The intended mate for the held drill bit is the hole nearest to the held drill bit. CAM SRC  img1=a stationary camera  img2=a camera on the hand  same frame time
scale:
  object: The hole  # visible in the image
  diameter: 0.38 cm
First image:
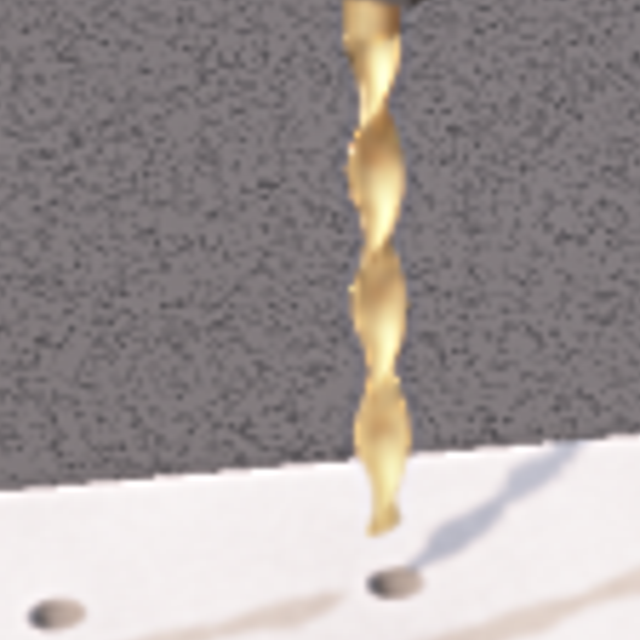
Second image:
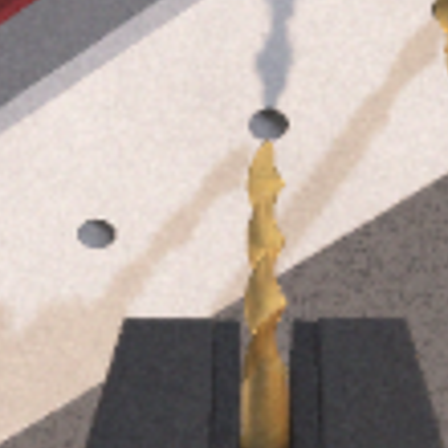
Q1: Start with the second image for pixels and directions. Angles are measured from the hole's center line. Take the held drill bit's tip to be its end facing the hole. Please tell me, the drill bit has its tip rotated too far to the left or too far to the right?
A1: Too far to the right.

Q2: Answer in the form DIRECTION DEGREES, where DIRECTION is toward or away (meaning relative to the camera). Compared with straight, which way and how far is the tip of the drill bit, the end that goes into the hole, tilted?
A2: away 6

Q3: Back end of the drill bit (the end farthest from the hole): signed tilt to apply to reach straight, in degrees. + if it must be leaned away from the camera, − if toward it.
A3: 6°
